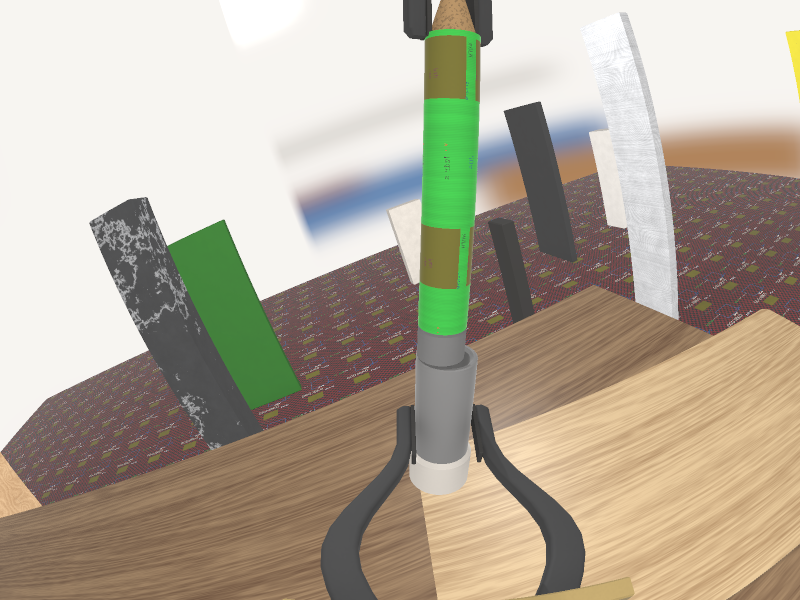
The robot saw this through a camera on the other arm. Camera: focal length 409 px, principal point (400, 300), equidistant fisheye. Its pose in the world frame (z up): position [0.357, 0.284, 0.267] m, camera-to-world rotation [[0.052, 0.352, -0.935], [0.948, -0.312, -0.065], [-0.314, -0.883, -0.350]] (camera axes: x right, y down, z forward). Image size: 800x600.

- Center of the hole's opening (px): (447, 354)
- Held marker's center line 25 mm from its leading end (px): (444, 286)
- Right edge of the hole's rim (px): (470, 356)
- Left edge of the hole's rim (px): (423, 353)
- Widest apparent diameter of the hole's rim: 47 px
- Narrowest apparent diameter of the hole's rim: 23 px
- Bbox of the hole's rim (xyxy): [423, 343, 470, 367]
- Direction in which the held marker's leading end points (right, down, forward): [-0.01, 0.93, 0.37]

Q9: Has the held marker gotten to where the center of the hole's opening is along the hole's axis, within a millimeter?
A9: Yes
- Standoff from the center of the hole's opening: 0.5 mm
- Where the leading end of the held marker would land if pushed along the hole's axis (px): (440, 358)

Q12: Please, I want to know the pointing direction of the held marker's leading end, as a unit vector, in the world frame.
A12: [-0.02, -0.33, -0.95]

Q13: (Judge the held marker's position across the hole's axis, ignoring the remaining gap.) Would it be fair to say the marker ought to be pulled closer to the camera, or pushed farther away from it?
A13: pushed

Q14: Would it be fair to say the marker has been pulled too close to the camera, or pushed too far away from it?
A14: pulled

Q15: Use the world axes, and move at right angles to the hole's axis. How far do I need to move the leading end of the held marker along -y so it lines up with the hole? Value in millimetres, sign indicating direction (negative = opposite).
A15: -2.5

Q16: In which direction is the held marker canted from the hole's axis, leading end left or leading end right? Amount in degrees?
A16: 1 degree left

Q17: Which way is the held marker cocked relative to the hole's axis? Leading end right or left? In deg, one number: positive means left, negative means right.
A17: 1

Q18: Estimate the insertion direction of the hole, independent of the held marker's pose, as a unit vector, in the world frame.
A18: [-0.02, -0.31, -0.95]

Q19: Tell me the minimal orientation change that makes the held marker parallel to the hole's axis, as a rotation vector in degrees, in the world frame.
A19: [1, 0, 0]

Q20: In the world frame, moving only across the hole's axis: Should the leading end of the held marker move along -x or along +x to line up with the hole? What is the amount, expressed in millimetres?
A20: 2.0 mm -x

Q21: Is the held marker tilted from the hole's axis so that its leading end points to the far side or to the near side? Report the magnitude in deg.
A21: 0 degrees
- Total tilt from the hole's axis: 1 degree
